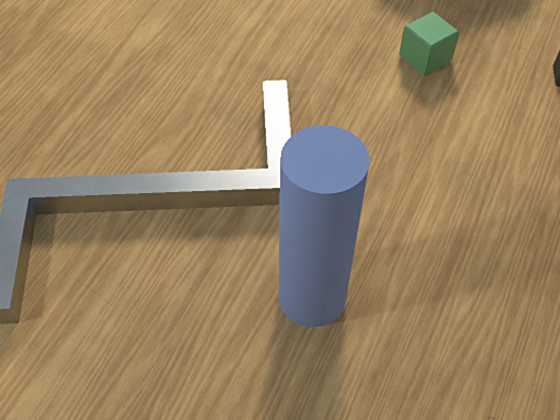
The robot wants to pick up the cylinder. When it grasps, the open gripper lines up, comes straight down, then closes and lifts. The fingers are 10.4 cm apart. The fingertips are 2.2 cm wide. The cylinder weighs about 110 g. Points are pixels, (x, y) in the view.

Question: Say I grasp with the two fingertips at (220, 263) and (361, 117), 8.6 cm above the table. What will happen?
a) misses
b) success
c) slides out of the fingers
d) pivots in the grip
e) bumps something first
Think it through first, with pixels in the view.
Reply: Way in: clear.
The fingers overlap it by 2.8 cm from their tips.
Width at the pads: 3.4 cm
Once gripped, the pads press on it about 15° from head-on.
Weight: about 110 g
Center of mass: (317, 237), 1.2 cm horizontally from the middle of where it's gripped
The pads can hold that.
Answer: b
